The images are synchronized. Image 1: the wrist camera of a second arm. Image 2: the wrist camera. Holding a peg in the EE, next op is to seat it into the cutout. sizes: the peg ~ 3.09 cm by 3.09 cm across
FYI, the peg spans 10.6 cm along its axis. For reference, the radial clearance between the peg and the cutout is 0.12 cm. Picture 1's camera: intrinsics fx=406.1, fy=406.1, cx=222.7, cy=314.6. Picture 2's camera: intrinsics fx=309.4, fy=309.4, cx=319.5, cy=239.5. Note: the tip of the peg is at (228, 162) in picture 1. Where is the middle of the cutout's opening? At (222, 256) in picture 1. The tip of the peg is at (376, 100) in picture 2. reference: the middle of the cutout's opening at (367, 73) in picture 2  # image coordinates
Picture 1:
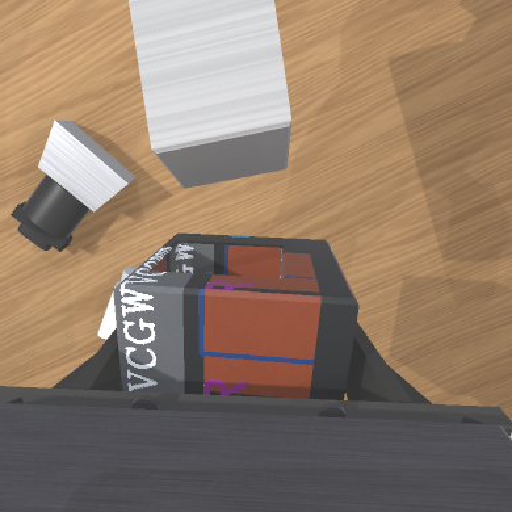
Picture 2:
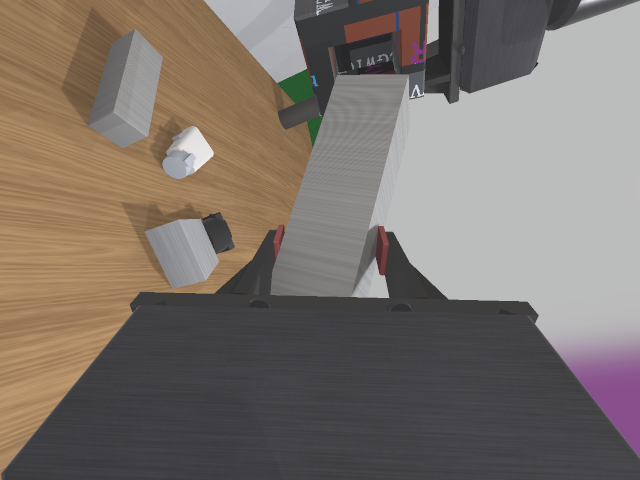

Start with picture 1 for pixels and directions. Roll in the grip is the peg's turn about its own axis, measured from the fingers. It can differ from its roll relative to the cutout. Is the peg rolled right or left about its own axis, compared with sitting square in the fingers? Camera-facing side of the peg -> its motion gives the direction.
right

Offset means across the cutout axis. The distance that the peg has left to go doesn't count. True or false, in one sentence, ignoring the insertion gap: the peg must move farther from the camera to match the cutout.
True, it must move farther from the camera.

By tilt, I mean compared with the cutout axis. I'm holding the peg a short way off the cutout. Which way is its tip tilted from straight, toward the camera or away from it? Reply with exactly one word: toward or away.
toward

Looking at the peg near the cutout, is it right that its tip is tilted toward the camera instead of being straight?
Yes

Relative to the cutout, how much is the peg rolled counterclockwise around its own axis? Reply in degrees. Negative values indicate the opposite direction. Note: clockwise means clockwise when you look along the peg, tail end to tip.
2

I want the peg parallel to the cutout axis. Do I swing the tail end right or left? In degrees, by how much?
right, 10°

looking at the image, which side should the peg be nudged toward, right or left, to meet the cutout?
left

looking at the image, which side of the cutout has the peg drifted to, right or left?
right
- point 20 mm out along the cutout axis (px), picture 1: (224, 182)
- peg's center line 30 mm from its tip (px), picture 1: (210, 43)
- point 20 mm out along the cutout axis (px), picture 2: (371, 96)
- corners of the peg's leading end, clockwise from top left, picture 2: (339, 74), (407, 74), (408, 122), (352, 119)
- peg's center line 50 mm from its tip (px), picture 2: (349, 195)
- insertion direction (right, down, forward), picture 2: [0.00, -0.84, 0.53]
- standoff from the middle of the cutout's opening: 25 mm
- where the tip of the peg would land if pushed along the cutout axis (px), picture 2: (371, 70)
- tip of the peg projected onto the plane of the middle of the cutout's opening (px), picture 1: (226, 258)

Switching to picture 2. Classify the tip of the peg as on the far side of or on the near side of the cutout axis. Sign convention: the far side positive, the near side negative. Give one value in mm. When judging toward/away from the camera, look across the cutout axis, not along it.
-1

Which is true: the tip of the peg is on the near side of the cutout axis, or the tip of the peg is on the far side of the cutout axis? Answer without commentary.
near side
